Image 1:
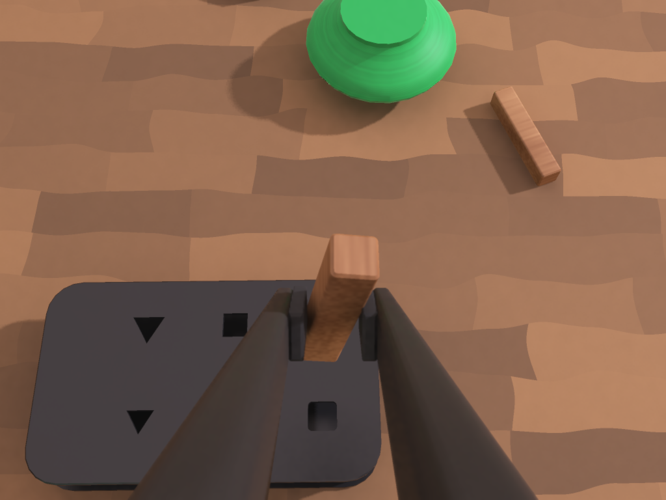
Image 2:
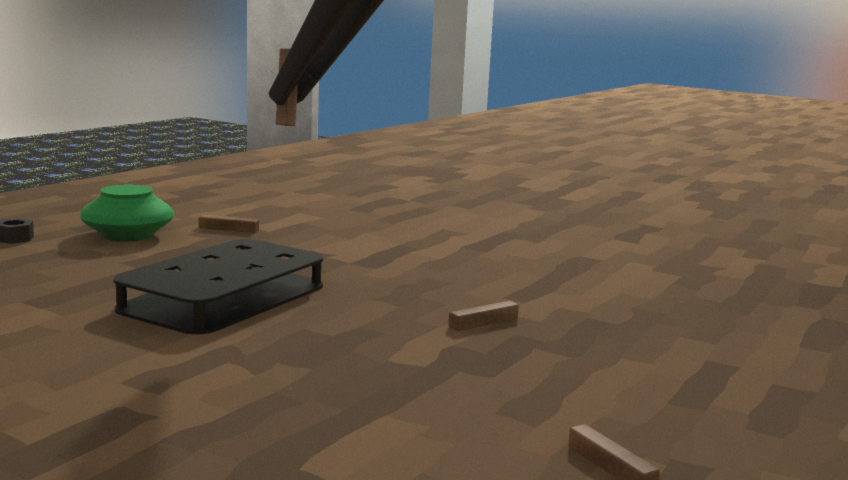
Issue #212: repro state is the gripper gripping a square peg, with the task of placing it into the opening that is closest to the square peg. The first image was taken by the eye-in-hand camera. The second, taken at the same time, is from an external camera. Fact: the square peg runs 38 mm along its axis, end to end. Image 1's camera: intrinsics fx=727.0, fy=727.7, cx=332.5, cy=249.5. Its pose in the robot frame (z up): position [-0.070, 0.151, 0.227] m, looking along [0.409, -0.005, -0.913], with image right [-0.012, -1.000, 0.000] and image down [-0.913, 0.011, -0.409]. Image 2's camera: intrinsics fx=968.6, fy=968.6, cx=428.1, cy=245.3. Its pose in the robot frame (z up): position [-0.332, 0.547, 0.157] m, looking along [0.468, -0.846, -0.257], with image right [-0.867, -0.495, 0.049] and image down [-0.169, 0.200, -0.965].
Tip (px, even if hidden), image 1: [318, 343]
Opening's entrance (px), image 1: [322, 416]
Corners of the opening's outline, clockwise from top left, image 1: [307, 401], [336, 401], [337, 430], [307, 431]
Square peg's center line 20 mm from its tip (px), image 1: [335, 303]
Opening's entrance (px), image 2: [284, 256]
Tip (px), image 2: [285, 125]
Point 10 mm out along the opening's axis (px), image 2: [285, 237]
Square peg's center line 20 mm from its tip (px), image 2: [287, 85]
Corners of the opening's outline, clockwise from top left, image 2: [273, 256], [283, 253], [296, 255], [286, 259]
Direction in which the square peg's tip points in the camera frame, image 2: [-0.07, 0.99, 0.08]
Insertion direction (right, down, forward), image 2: [-0.05, 0.97, 0.26]
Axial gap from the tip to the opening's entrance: 69 mm
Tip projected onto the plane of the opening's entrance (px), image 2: [284, 255]
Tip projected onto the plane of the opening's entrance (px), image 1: [322, 413]
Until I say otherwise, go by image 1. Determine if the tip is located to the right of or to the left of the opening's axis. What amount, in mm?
0 mm
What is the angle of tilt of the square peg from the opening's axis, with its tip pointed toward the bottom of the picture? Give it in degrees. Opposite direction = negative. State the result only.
4
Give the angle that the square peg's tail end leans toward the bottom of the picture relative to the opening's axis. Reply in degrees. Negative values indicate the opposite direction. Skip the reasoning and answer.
-4
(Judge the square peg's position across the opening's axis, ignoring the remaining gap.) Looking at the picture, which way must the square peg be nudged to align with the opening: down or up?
Down
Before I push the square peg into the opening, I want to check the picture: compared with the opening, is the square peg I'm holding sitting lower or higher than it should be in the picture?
higher
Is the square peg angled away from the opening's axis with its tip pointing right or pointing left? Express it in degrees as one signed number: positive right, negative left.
-10
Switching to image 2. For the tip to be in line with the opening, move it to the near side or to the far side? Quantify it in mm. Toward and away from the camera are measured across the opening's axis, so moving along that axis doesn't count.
1 mm to the near side
